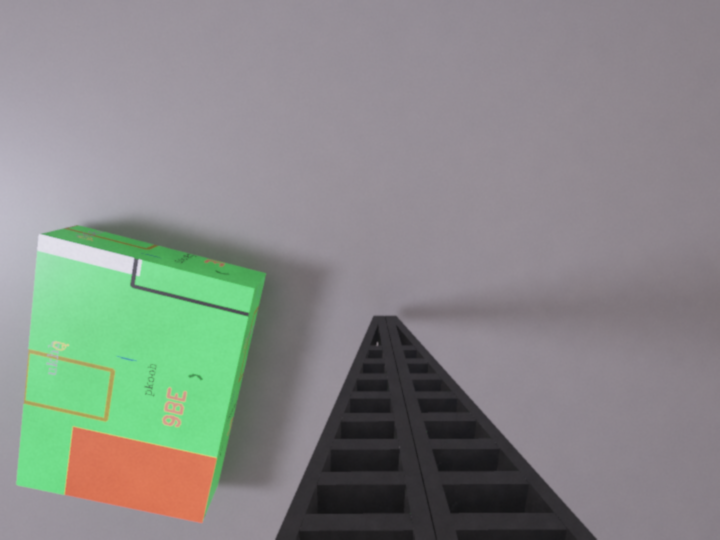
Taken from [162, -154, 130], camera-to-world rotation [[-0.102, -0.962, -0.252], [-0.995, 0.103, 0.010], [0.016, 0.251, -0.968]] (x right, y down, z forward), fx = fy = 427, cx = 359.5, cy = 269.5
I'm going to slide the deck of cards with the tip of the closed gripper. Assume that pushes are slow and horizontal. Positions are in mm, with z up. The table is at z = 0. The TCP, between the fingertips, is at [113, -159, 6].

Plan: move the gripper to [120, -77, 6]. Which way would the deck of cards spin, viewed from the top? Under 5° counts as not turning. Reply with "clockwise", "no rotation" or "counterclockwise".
counterclockwise
